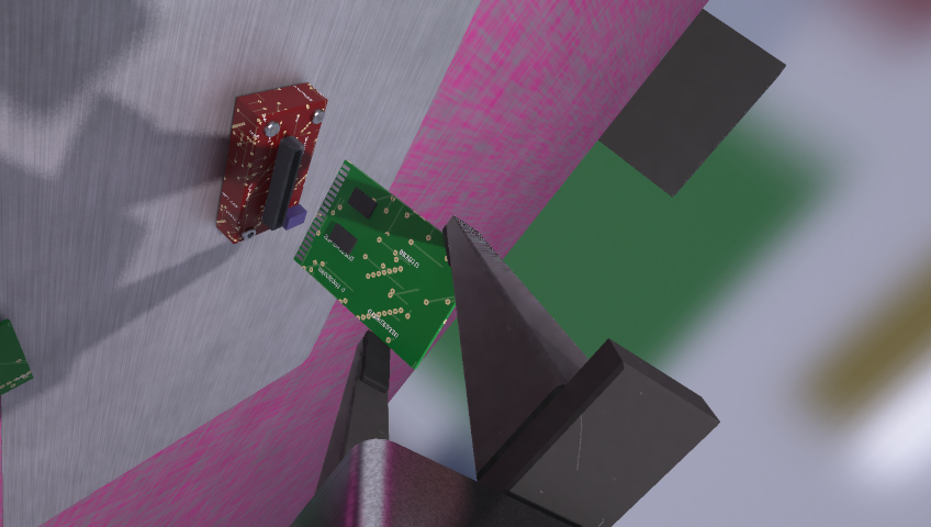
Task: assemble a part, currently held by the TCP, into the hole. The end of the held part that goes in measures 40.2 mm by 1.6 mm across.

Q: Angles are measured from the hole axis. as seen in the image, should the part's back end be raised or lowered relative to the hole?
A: it should be lowered.
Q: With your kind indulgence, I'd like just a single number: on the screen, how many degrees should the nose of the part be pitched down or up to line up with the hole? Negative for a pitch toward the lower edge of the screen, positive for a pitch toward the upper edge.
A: +2°
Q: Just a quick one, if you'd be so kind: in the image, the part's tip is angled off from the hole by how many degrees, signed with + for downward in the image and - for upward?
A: +2°
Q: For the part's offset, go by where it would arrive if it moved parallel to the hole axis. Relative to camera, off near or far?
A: Near
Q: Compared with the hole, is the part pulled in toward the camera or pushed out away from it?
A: Pulled in
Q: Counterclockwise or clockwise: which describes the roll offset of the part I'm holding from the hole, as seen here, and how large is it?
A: Clockwise, 24°.
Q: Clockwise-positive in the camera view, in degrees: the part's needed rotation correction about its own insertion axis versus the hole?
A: -24°
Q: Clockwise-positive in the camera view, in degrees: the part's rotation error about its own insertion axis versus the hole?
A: 24°
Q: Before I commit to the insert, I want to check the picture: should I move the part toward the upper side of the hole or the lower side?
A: Move it toward the lower side in the picture.
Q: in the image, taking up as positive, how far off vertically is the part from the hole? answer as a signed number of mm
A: +3 mm
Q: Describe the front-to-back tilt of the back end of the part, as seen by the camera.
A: Leaning toward the camera
